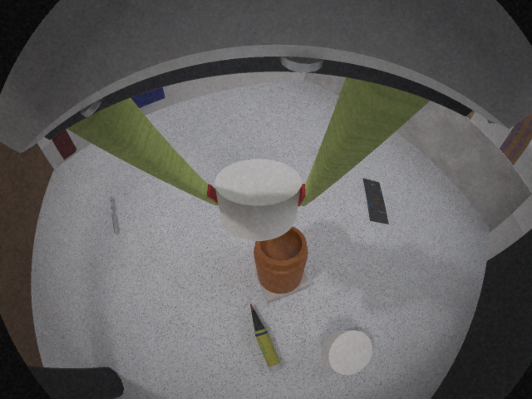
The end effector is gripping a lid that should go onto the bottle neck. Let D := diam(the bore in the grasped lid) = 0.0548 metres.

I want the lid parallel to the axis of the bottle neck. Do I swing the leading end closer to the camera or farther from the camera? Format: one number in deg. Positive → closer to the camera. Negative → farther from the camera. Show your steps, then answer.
If it were straight, the lid would be seen about 46° from end-on
It's seen about 48° from end-on
Its rear end leans 48 - 46 = 2° farther from the camera, so its leading end points closer to the camera
=> -2
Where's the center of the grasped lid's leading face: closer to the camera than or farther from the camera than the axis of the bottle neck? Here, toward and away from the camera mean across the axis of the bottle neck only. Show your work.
Leading end at [258, 211], bottle neck at [281, 242]
Gap along the axis ≈ 56.1 mm
Pushed straight on, it lands at [262, 251]
Its miss has a component of 8.5 px closer to the camera
Scale that way ≈ 0.8 px/mm
Offset = 8.5 / 0.8 = 10.6 mm
=> Closer
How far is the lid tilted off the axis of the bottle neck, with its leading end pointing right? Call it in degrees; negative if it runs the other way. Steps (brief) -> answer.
Leading end at [258, 211]
30 mm back along its center line: [258, 179]
If it were straight, that would be at [255, 180]
The difference has a component of 2.5 px right
At about 1.47 px/mm, that's 2.5 / 1.47 = 1.7 mm
Its rear end leans asin(1.7 / 30) = 3° that way, so its leading end points left
=> -3
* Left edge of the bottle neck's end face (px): [256, 243]
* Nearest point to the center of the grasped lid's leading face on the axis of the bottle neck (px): [282, 202]
